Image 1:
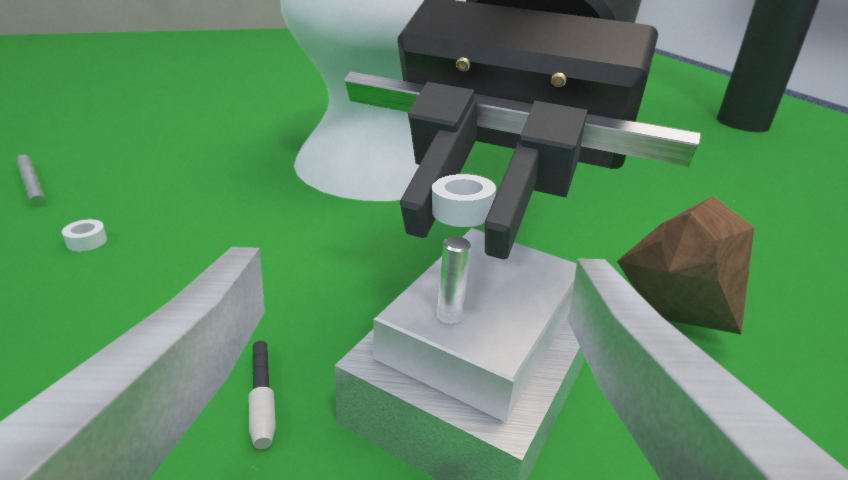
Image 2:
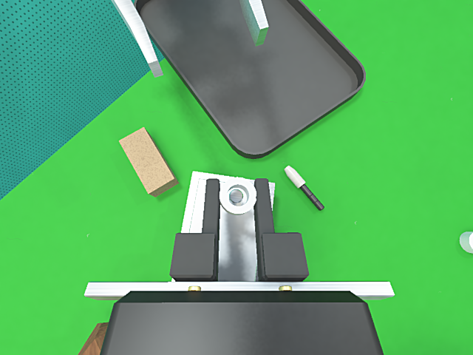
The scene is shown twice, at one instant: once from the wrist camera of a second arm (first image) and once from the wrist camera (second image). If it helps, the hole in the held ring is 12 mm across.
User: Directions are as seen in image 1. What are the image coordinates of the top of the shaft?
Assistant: [457, 242]
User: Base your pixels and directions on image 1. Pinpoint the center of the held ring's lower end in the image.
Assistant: [463, 212]
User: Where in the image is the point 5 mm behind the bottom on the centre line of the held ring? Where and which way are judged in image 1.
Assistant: [463, 198]
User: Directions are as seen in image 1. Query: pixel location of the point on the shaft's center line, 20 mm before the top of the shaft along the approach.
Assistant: [463, 186]
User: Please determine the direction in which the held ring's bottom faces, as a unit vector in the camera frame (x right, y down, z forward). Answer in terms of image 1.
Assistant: [0.01, 0.87, 0.49]
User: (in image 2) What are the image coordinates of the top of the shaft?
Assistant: [236, 195]
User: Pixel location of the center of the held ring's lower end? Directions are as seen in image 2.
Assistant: [236, 197]
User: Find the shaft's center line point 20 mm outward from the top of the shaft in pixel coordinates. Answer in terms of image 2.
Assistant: [236, 189]
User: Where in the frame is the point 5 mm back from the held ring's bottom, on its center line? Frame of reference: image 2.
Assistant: [237, 196]
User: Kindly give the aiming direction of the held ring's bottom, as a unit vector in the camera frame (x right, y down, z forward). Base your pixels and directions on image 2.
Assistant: [-0.08, 0.22, 0.97]
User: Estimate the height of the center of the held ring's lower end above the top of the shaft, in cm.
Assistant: 1.0 cm
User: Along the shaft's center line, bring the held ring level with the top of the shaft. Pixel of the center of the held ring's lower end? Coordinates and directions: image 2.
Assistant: [236, 200]
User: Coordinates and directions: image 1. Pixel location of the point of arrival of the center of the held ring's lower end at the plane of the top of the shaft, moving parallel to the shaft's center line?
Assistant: [460, 238]
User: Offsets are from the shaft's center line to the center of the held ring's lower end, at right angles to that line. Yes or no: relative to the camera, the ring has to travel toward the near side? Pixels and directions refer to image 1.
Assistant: Yes
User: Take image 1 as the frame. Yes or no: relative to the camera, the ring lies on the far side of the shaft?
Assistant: Yes
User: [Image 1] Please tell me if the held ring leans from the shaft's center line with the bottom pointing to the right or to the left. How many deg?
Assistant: right, 4 degrees
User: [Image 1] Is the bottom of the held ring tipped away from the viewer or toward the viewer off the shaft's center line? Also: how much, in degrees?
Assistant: toward, 1 degree
